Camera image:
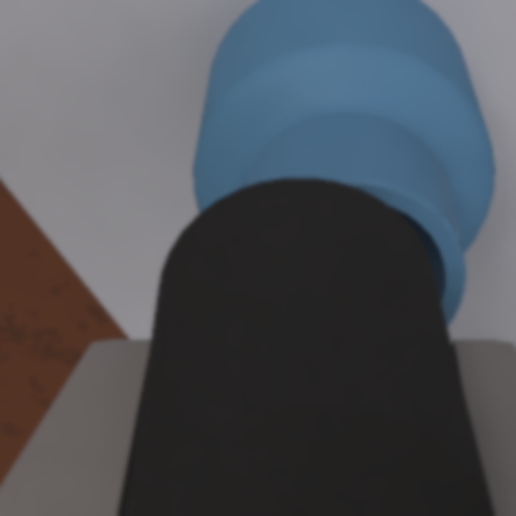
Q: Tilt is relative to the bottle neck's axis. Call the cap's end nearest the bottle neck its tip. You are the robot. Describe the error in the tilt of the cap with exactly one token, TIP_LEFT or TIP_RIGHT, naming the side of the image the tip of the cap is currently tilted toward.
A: TIP_LEFT
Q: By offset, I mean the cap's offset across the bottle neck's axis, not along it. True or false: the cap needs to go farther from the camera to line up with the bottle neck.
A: True
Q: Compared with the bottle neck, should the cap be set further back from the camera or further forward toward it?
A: Further back
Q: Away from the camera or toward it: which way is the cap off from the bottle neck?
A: toward
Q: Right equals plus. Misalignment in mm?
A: -6 mm
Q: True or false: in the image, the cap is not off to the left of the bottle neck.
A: False
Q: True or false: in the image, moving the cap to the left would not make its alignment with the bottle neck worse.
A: False
